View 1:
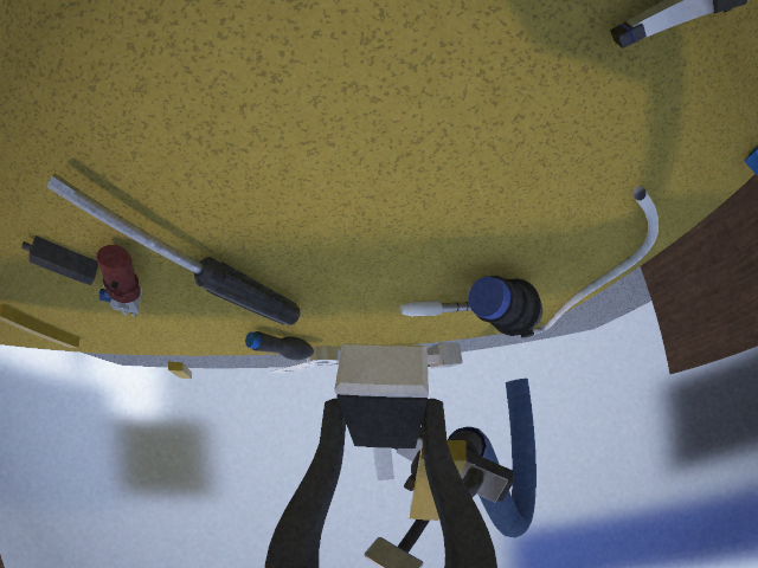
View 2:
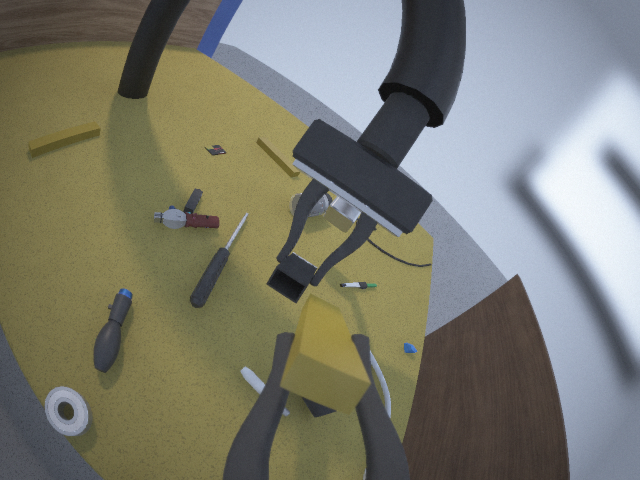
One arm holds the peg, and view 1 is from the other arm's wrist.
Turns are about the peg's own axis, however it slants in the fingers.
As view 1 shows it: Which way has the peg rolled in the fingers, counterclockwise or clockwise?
counterclockwise
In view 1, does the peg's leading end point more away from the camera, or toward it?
toward
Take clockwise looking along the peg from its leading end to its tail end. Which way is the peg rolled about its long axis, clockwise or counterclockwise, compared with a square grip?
counterclockwise
